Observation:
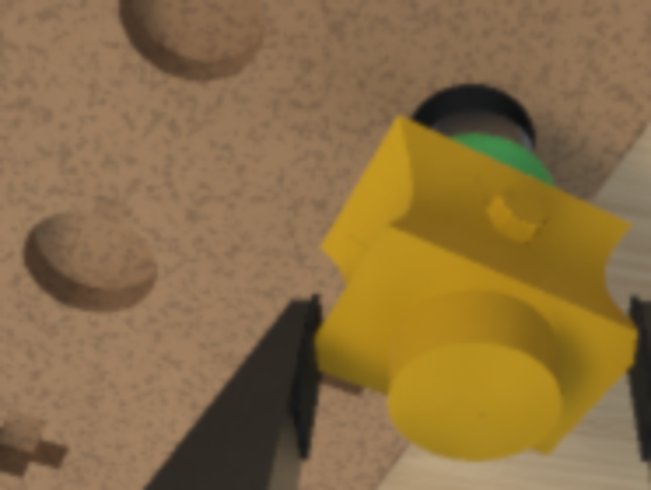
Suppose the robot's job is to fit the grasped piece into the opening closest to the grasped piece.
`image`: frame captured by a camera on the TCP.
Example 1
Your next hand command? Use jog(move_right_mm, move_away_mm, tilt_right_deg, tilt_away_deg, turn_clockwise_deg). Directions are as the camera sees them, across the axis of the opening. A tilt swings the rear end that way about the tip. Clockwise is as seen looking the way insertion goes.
jog(-0.7, -1.7, 3, -1, 0)
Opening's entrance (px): [469, 142]
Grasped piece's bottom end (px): [475, 157]
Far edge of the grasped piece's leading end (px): [478, 202]
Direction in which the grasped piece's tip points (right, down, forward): [0.02, -0.63, 0.77]
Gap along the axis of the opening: 2.4 mm
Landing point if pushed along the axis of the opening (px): [474, 150]
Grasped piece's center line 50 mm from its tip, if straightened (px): [491, 364]
